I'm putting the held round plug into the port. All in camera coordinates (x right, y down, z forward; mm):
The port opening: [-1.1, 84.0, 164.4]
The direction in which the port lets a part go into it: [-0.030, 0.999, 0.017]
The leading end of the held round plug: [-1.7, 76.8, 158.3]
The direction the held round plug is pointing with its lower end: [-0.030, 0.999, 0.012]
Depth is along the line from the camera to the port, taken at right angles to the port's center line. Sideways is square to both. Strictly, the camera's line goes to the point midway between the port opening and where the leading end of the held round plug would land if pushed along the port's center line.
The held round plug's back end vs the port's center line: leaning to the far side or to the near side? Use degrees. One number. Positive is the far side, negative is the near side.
0.3
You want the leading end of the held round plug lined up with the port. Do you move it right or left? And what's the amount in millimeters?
Right, 0.7 mm
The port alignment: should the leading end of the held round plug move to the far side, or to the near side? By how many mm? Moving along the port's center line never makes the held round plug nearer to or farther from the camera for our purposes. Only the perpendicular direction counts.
Far side, 5.9 mm
